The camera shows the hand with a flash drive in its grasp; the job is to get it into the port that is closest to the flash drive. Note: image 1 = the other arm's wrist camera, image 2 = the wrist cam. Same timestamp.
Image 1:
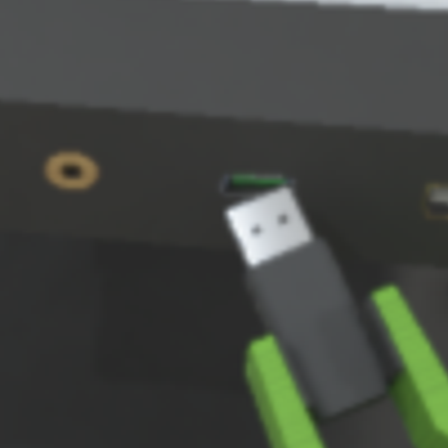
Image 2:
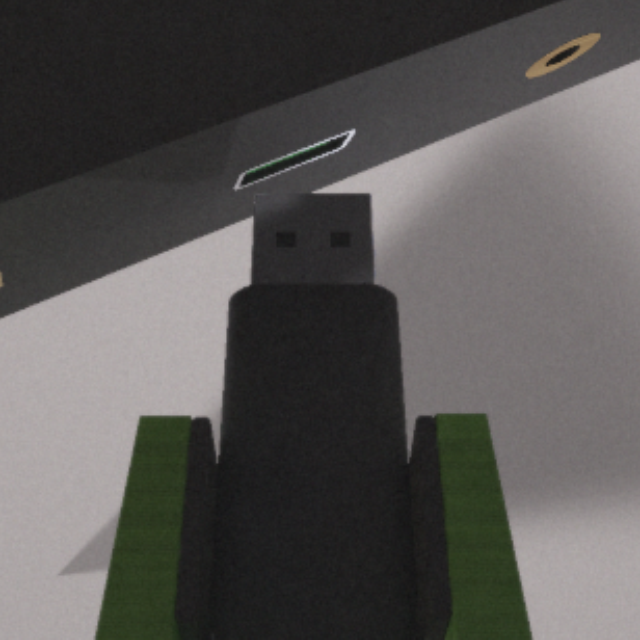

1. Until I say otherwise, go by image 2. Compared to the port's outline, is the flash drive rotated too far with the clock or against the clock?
against

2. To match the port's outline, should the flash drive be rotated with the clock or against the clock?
with

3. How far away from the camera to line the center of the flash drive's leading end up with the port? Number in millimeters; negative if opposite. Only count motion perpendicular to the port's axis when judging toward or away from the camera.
-1.1

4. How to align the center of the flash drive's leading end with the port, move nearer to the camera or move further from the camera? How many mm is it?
1.1 mm nearer

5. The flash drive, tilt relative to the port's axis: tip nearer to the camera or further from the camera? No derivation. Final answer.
further

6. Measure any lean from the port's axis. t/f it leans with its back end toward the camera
true

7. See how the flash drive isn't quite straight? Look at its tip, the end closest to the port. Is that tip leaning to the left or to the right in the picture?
Right

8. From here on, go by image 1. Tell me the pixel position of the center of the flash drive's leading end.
[257, 202]

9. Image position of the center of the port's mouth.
[257, 186]

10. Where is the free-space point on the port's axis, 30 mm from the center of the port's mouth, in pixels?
[250, 314]

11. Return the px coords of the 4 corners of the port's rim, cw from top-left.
[226, 175], [292, 180], [288, 197], [223, 192]

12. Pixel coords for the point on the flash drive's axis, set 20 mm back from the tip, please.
[300, 296]

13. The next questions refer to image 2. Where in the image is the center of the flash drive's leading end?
[313, 204]

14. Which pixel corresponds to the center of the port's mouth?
[294, 159]

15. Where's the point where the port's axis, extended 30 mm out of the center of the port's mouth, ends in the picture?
[428, 441]

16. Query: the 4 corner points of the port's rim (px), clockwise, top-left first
[245, 172], [351, 131], [340, 147], [238, 187]

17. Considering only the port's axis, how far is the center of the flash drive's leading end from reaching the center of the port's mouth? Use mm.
4.9 mm

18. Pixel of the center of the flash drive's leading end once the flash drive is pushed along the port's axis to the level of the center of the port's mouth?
[293, 162]

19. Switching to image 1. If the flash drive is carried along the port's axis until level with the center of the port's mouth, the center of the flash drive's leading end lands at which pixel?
[258, 182]
